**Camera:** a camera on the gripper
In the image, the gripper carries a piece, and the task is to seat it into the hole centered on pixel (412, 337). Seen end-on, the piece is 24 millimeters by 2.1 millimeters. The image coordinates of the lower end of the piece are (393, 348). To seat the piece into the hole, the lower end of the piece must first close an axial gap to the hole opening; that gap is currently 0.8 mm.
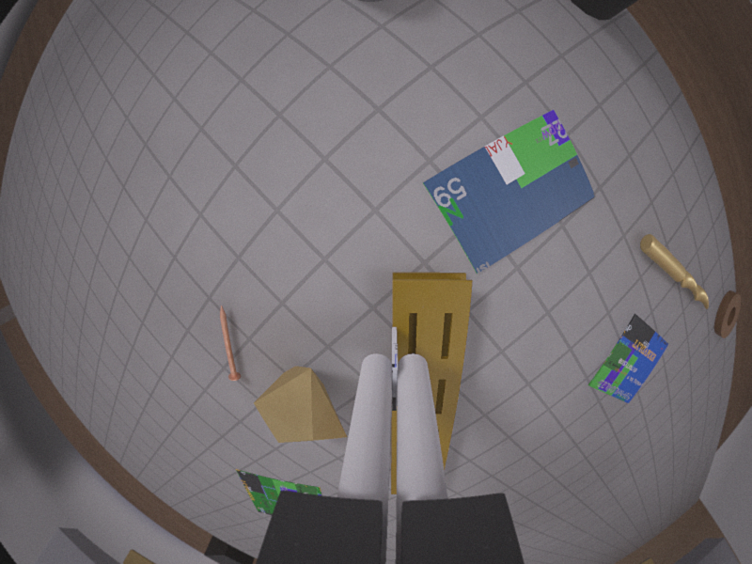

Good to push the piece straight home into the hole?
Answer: No. Tilt the piece's back end 3.1° closer to the camera, pivoting on its leading end. Shift the piece 9 mm right and 5 mm closer to the camera. Then guide it straight in.
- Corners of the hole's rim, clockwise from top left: (409, 313), (417, 313), (415, 359), (407, 359)
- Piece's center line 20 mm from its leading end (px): (394, 372)
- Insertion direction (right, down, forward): [0.04, -0.29, 0.96]
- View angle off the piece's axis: 33.0°
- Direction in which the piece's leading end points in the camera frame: [0.02, -0.34, 0.94]
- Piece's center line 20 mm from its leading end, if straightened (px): (393, 370)
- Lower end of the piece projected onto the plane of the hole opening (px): (394, 347)
